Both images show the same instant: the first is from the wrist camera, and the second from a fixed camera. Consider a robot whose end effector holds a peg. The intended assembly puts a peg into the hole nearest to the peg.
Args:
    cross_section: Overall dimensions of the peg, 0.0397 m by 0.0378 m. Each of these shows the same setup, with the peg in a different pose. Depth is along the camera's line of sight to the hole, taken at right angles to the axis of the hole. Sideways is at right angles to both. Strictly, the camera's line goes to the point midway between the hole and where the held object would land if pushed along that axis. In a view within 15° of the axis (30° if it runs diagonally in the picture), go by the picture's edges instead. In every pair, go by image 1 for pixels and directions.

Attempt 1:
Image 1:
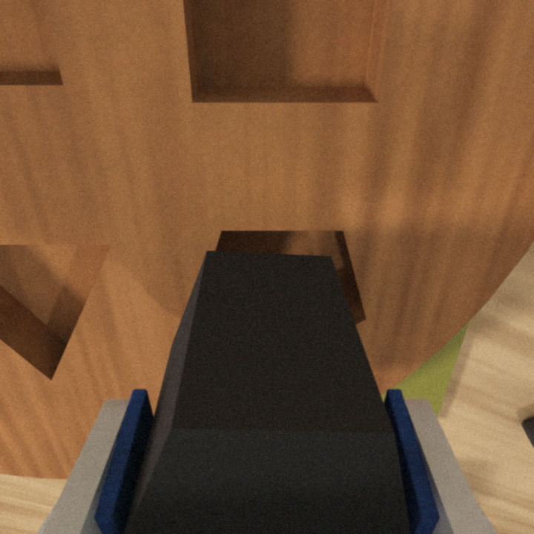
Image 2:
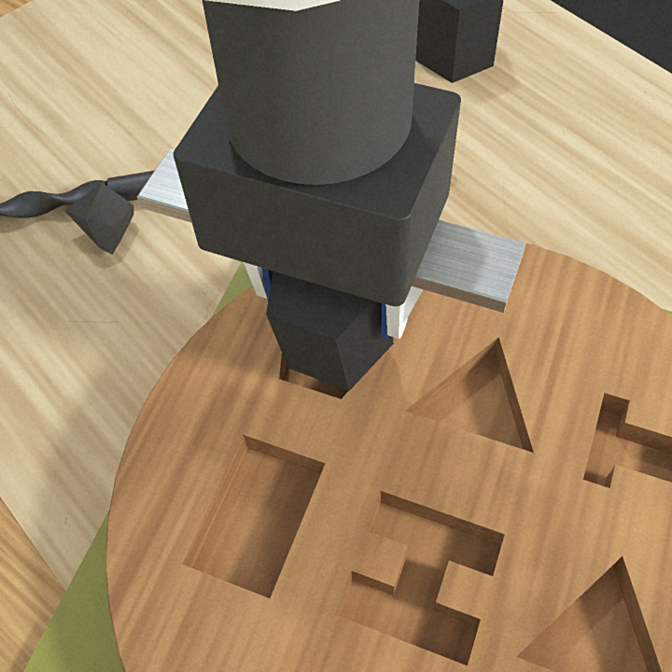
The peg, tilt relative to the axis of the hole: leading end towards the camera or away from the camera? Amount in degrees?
away, 5.4°
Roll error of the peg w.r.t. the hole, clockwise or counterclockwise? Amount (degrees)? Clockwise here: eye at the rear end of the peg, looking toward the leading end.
clockwise, 3.9°
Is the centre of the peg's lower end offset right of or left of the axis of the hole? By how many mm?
left, 4 mm
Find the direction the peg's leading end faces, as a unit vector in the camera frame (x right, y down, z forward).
[-0.03, -0.47, 0.88]
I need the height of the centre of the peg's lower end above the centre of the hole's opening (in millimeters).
6 mm

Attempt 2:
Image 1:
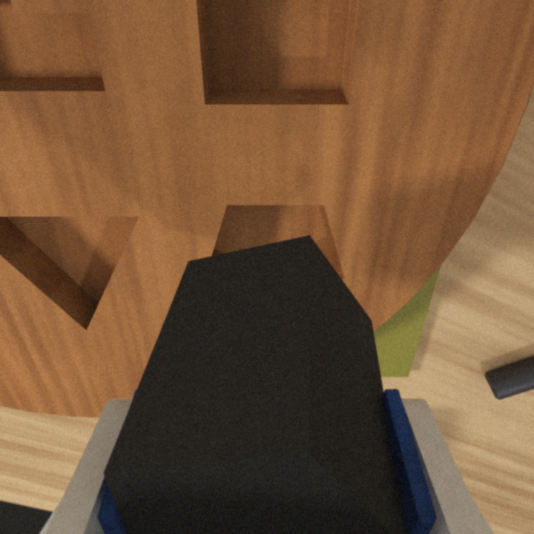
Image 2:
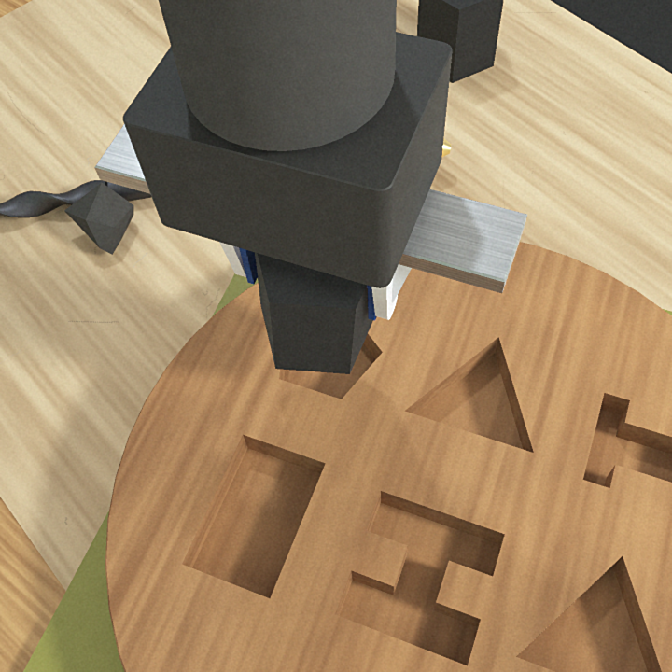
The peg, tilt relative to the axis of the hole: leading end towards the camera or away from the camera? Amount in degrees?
away, 0.8°
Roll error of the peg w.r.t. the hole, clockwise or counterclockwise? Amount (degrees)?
counterclockwise, 16.9°
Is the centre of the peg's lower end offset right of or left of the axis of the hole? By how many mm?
left, 1 mm
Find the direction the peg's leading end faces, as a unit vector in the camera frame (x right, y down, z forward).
[0.08, -0.58, 0.81]
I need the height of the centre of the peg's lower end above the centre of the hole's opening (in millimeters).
30 mm

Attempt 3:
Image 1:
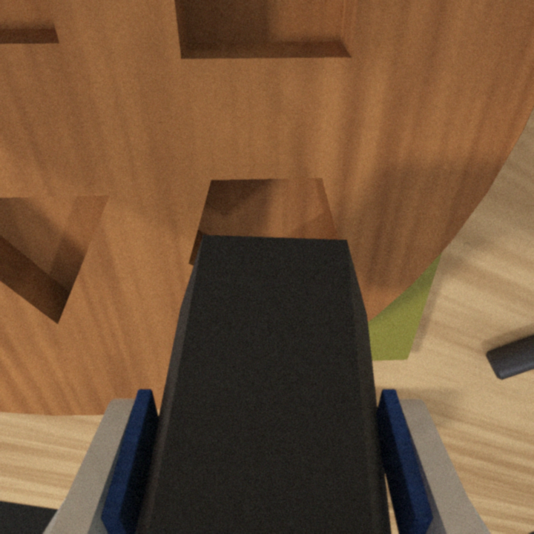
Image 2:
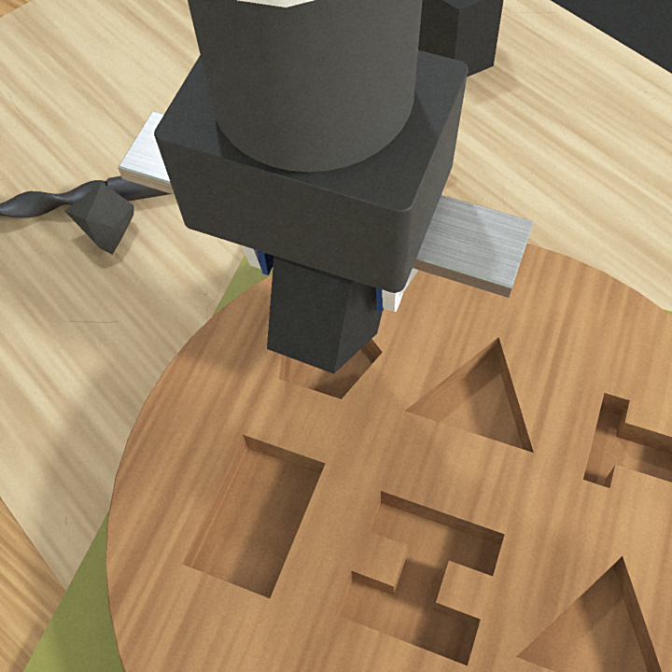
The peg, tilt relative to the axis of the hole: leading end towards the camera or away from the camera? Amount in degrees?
towards, 12.2°
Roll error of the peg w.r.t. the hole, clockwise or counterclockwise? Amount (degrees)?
0.0°
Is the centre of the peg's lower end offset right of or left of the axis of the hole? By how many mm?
right, 1 mm
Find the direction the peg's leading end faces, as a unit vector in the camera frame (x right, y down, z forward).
[0.05, -0.78, 0.62]
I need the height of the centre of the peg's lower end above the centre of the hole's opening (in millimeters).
23 mm

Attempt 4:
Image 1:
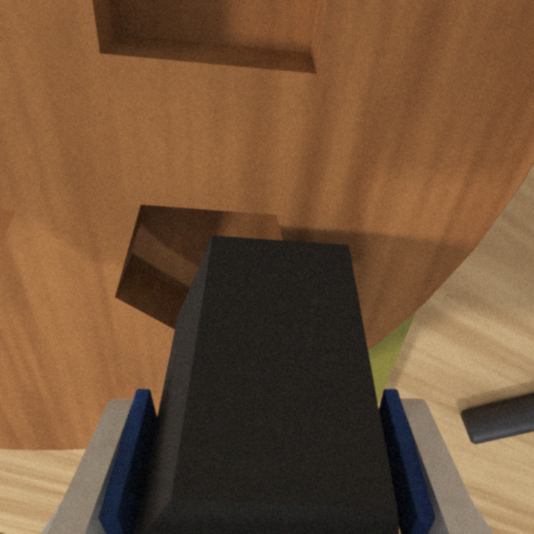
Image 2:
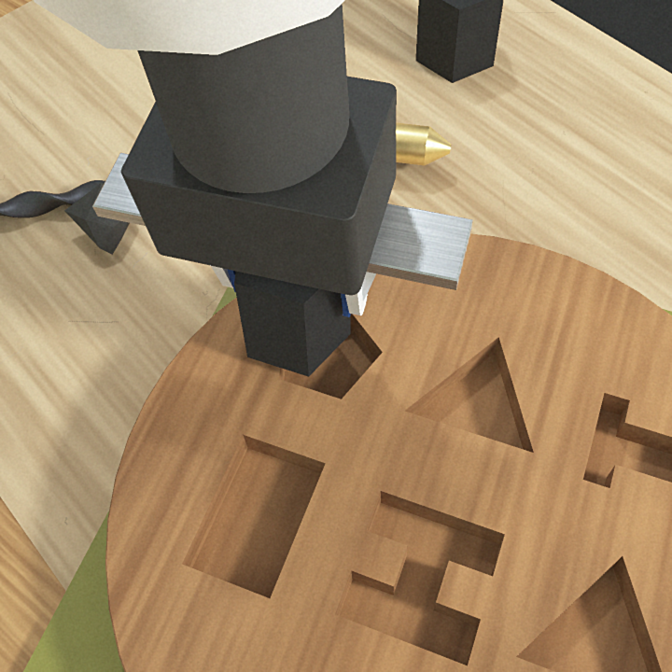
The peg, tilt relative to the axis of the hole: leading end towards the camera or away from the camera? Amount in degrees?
towards, 5.7°
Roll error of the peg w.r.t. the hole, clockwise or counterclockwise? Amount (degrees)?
counterclockwise, 0.3°
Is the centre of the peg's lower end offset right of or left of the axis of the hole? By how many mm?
right, 13 mm
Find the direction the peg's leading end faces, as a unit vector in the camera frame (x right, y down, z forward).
[0.01, -0.70, 0.72]
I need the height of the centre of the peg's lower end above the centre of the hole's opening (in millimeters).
3 mm

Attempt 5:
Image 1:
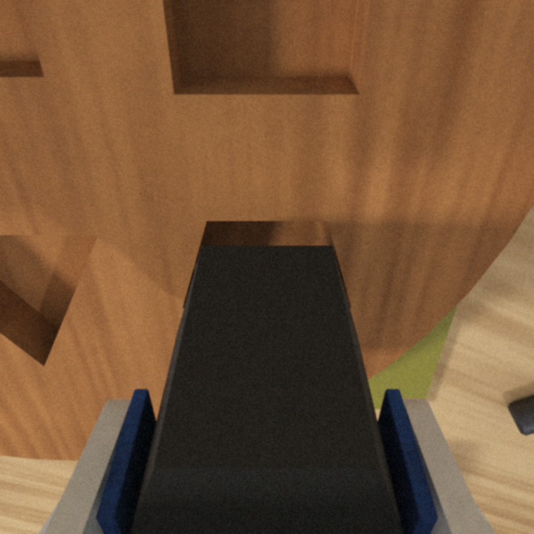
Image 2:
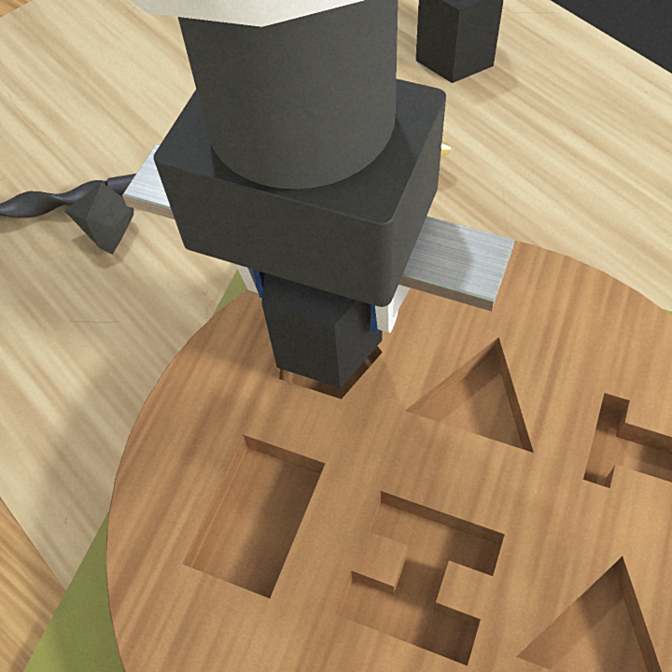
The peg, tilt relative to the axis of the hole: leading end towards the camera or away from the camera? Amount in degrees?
0.0°
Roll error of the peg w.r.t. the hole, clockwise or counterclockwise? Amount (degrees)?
0.0°
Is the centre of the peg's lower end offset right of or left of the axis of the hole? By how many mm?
0 mm
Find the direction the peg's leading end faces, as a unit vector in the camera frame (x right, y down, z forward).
[0.00, -0.59, 0.81]
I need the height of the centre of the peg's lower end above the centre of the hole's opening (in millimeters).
9 mm

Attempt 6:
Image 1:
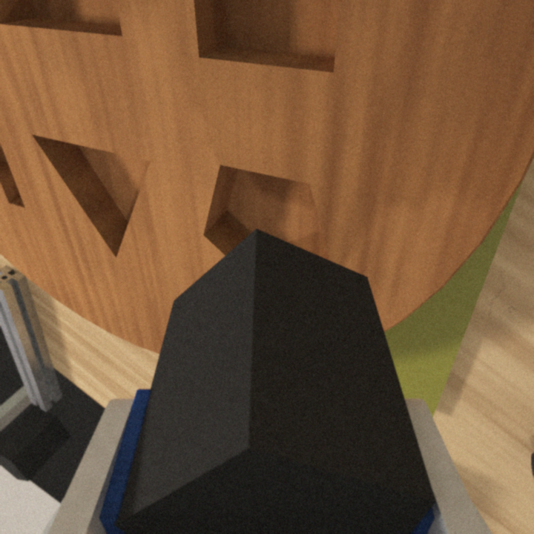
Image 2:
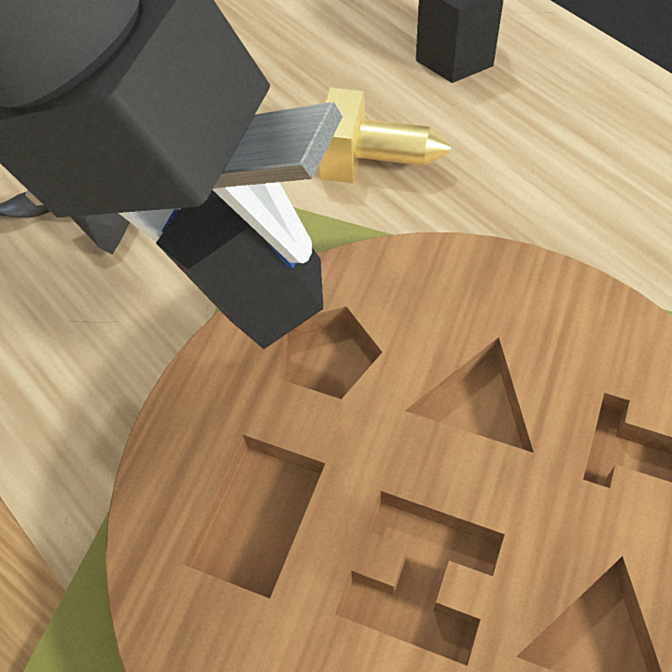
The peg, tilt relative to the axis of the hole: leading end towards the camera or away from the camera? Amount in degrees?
away, 15.0°
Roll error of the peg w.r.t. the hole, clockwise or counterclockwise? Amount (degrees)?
clockwise, 27.0°
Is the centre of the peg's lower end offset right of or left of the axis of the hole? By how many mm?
right, 14 mm
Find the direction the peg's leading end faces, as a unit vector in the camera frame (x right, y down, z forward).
[0.00, -0.59, 0.81]
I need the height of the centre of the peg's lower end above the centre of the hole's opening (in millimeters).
27 mm
